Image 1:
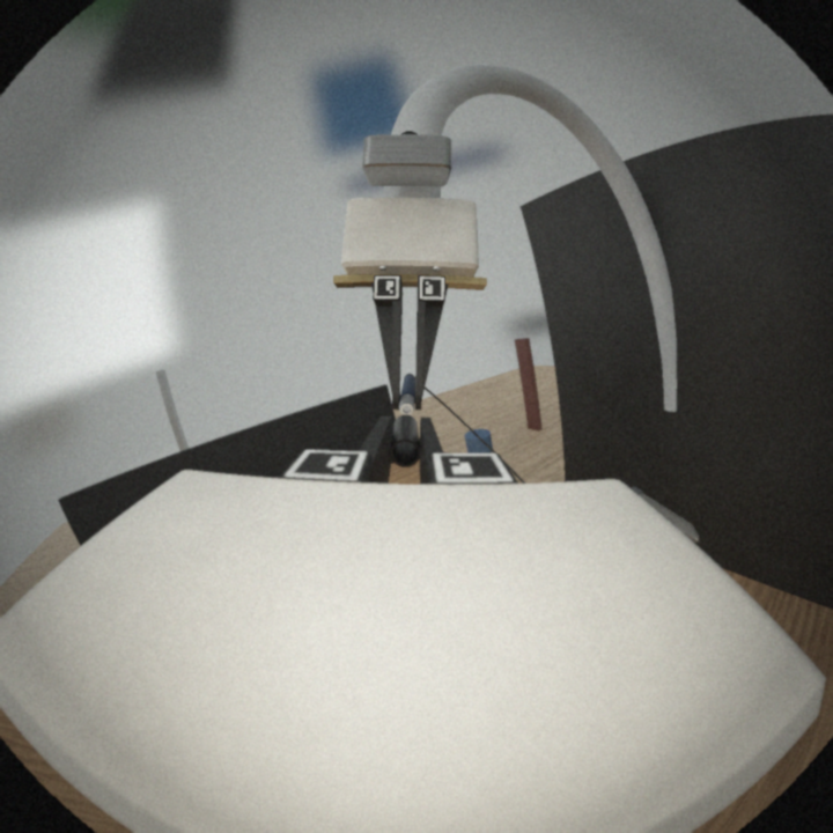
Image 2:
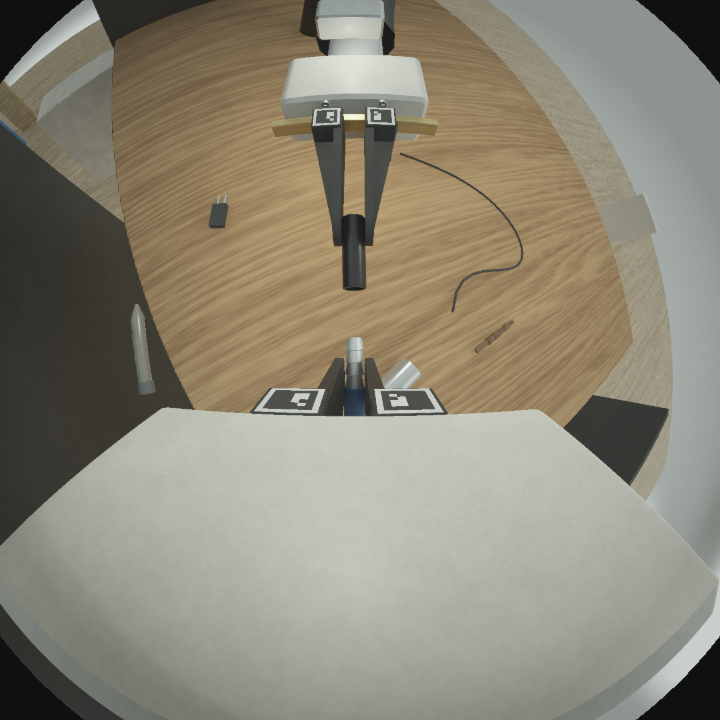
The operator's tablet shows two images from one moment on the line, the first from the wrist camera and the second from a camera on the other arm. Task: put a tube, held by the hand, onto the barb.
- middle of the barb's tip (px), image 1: (406, 409)
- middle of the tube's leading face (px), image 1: (405, 425)
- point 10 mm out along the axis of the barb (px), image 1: (406, 413)
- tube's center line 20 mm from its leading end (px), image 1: (405, 437)
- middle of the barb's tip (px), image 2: (354, 337)
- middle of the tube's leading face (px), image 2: (354, 288)
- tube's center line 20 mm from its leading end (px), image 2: (353, 252)
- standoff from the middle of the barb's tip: 25.6 mm
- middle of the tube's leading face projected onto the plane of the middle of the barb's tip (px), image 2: (354, 337)
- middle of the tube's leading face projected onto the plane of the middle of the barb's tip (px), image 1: (406, 414)
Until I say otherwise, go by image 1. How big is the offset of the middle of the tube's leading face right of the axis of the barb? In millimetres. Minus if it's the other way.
0.0
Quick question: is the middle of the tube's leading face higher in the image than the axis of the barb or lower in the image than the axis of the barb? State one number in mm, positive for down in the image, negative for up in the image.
2.8
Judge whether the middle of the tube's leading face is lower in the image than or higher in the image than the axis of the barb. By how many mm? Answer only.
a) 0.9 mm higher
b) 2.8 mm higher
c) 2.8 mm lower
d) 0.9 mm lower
c
